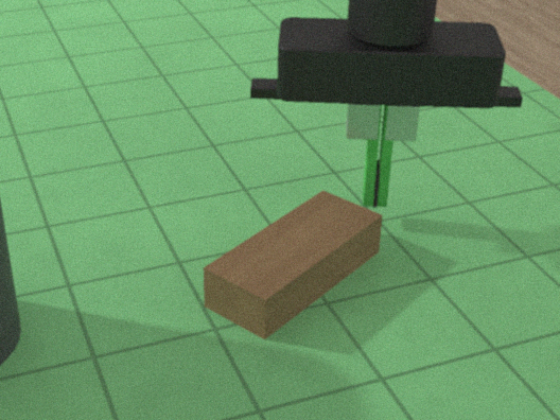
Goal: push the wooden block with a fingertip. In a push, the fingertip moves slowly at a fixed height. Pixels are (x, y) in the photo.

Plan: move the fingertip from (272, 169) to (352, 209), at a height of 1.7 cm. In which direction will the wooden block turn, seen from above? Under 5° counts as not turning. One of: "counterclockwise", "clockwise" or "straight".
clockwise
